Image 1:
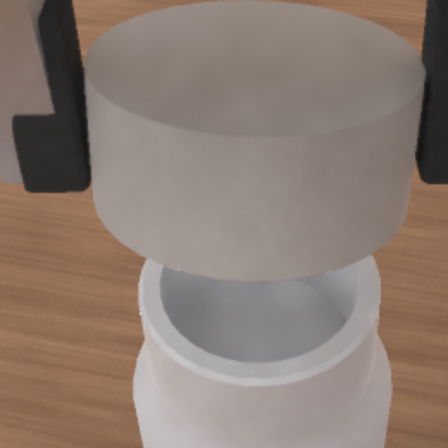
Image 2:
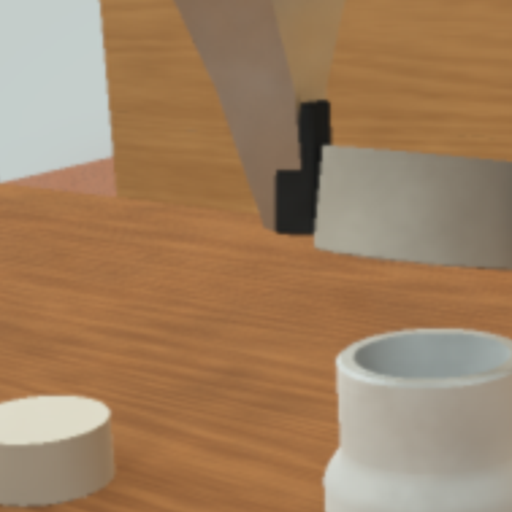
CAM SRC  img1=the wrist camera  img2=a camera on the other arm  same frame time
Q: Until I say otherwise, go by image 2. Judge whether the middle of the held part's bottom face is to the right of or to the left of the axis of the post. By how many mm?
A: left, 0.5 mm
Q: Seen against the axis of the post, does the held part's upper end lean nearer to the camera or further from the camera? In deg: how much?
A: further, 11.0°
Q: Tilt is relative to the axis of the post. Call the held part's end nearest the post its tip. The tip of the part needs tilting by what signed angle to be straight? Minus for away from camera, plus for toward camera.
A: -11.0°
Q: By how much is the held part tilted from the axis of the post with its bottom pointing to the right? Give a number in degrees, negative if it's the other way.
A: -7.5
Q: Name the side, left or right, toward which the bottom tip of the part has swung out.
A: left
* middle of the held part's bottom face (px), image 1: (251, 188)
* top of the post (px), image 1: (259, 279)
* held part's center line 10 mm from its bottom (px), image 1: (253, 108)
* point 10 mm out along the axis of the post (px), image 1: (257, 223)
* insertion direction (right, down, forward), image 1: [0.03, 0.73, 0.68]
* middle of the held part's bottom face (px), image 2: (425, 258)
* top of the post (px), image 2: (431, 354)
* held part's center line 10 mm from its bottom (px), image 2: (432, 193)
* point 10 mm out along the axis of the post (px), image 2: (429, 292)
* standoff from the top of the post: 15.4 mm
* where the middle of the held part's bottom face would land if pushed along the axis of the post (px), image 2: (428, 353)
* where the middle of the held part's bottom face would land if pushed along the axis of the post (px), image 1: (254, 278)
